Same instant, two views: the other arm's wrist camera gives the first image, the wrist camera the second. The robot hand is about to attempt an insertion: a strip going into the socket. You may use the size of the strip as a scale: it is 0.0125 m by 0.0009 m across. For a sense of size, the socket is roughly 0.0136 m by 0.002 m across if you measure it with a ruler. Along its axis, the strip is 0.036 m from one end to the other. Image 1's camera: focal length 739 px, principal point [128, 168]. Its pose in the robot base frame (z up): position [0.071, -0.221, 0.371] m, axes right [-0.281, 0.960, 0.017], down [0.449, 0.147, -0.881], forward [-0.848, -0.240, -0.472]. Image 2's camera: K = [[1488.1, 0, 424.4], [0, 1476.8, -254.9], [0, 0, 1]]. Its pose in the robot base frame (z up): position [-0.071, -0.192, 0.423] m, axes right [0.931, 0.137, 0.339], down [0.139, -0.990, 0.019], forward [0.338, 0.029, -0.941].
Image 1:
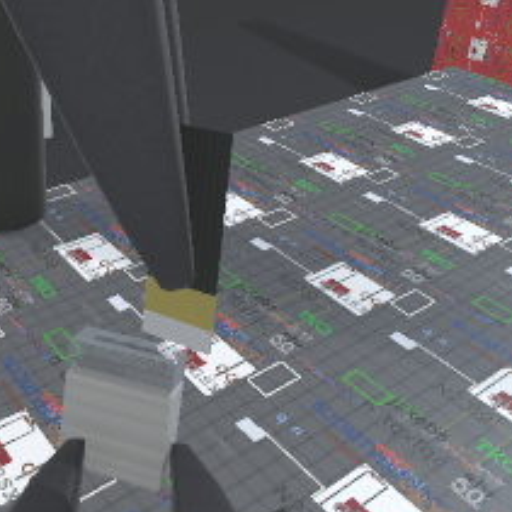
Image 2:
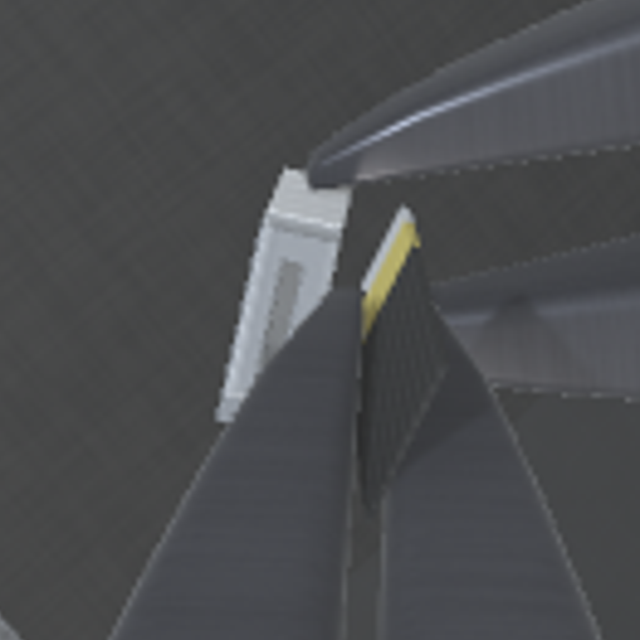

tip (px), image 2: [376, 267]
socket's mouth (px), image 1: [129, 344]
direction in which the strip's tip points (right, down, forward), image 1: [-0.07, 0.97, 0.24]
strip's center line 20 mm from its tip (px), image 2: [391, 353]
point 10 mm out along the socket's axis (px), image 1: [135, 290]
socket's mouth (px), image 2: [277, 332]
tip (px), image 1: [175, 341]
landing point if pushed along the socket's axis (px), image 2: [378, 249]
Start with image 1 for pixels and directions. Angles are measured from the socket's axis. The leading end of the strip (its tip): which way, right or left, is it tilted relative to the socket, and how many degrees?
Right, 2°
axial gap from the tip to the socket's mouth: 5.7 mm
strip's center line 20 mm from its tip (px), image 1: [186, 224]
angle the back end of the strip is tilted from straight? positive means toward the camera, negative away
+6°
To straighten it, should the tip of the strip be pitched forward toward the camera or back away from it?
The tip should be pitched forward toward the camera.
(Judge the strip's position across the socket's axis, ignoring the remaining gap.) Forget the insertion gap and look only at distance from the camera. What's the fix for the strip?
Move it away from the camera.
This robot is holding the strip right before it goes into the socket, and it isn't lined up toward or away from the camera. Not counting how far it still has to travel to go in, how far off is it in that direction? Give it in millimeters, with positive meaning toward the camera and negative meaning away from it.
+10.4 mm
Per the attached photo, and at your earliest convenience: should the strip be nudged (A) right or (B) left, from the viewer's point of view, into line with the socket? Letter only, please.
B
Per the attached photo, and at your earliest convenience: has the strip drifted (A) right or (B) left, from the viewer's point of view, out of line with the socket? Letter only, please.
A
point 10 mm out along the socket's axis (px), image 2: [265, 371]
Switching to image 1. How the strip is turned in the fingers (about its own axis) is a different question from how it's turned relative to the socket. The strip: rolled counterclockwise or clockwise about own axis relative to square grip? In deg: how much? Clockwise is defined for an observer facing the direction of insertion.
24° clockwise
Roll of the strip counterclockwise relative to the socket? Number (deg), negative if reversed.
-14
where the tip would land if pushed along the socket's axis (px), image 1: [171, 374]
